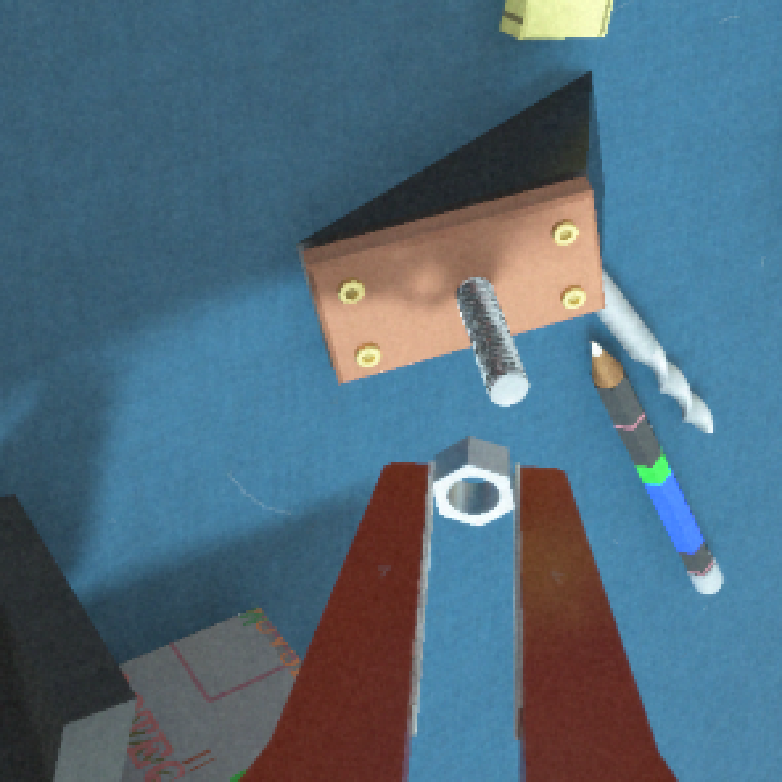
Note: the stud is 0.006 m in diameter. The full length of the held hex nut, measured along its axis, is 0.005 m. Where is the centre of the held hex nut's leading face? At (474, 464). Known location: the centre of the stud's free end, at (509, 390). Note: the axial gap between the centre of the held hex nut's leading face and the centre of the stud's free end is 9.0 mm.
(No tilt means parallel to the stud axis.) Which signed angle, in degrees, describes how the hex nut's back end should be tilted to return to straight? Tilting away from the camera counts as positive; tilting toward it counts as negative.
+4°
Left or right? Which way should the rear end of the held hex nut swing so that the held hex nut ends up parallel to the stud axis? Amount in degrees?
14 deg right
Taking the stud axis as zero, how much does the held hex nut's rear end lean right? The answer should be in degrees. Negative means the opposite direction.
-14
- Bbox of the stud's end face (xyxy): [488, 374, 529, 406]
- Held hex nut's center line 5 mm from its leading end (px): (473, 495)
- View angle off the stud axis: 47 deg
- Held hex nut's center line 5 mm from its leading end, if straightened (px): (483, 495)
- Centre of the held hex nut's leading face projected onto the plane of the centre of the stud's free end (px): (459, 414)
